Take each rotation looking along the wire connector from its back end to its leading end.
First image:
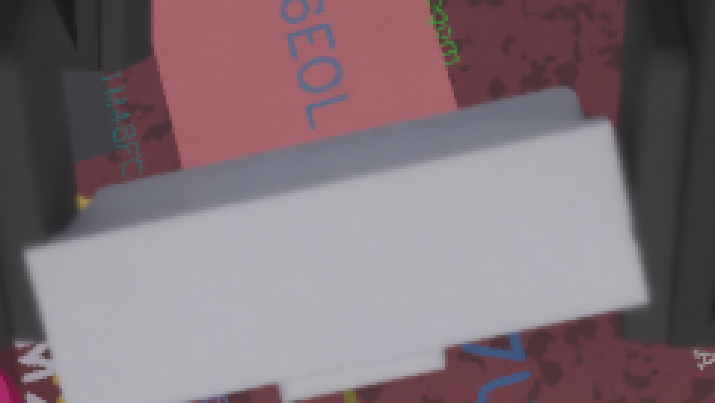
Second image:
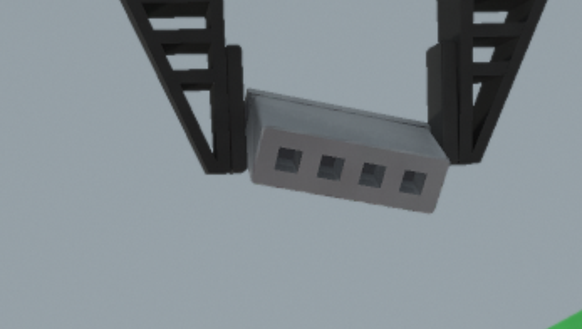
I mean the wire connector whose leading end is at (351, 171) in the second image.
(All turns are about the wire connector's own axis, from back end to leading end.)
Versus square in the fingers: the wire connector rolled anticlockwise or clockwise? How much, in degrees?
anticlockwise, 12.6 deg

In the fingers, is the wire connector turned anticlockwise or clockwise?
anticlockwise
